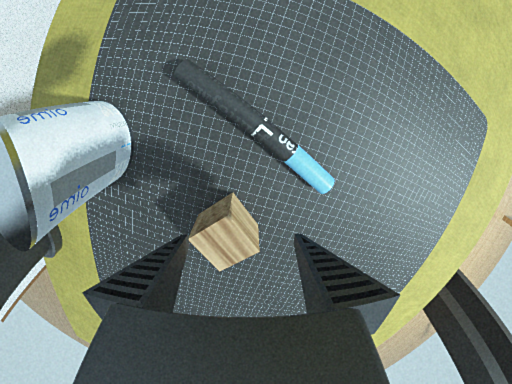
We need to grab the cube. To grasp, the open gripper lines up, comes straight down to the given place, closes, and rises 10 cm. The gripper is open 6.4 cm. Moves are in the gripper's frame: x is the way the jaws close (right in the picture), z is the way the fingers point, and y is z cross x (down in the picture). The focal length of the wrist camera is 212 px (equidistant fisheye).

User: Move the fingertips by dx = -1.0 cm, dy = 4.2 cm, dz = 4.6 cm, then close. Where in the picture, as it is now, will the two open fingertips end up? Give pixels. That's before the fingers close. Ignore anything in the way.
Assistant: [198, 246] and [269, 246]

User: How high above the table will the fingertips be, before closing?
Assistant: 0.8 cm

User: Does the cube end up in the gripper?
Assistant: No.

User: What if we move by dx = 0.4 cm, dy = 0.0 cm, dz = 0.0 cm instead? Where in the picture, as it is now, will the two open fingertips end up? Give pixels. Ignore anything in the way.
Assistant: [195, 239] and [301, 238]

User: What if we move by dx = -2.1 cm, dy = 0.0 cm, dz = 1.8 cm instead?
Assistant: [166, 223] and [257, 223]

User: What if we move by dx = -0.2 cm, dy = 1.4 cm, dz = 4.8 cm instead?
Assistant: [203, 220] and [280, 219]

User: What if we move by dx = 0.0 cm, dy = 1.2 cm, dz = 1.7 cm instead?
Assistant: [197, 239] and [288, 238]
